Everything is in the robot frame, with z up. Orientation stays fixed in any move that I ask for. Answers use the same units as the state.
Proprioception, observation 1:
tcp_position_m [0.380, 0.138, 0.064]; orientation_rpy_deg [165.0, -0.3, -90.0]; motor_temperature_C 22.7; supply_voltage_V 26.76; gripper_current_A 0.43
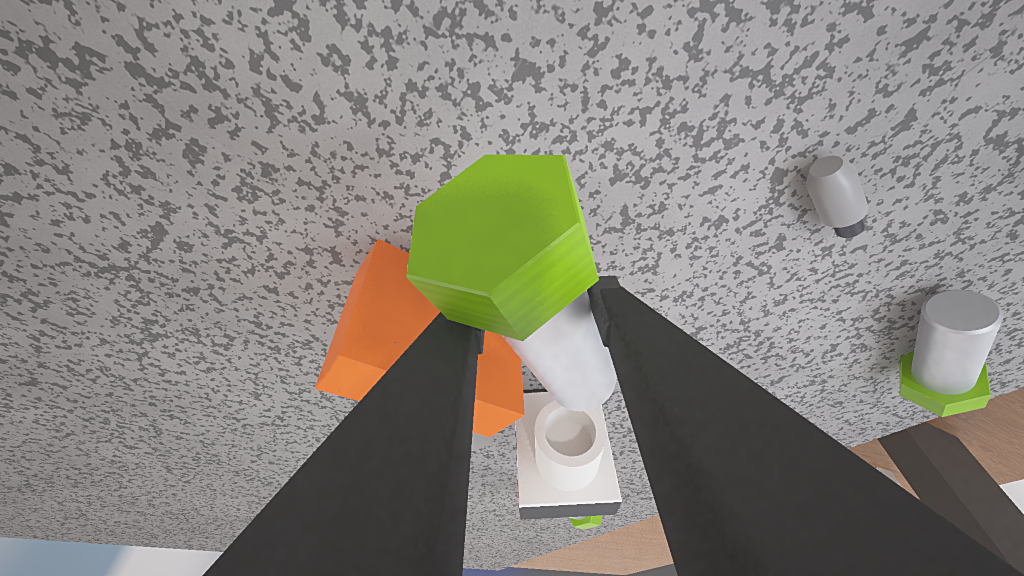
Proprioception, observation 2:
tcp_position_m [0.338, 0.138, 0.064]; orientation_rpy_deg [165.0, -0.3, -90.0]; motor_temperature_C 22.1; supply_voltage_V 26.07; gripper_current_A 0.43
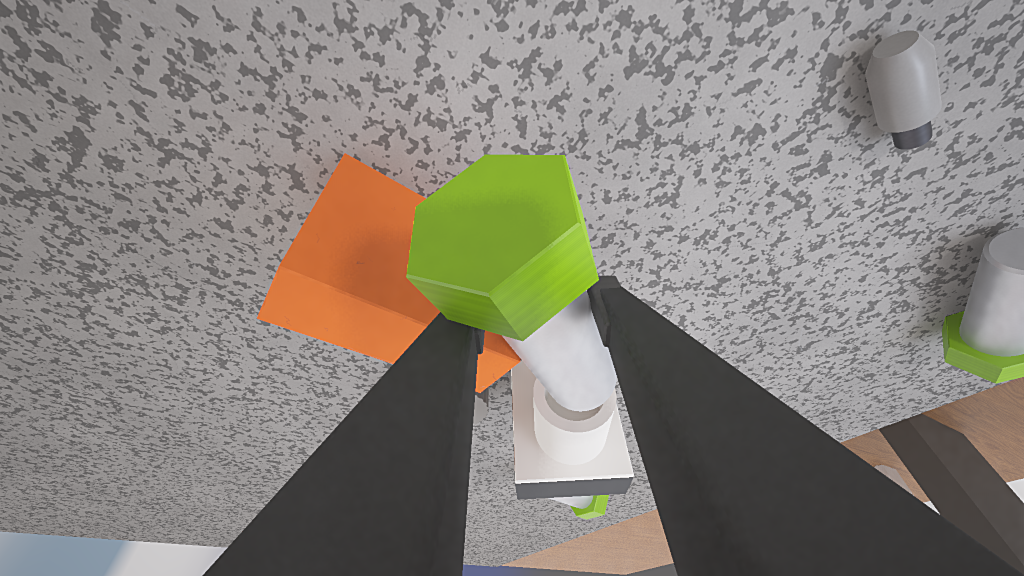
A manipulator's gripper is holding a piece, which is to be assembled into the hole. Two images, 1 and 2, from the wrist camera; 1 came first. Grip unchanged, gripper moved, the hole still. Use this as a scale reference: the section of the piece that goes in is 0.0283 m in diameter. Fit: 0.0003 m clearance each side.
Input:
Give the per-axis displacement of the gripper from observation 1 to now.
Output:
[-0.042, 0.000, 0.000]

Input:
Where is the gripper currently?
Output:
[0.338, 0.138, 0.064]
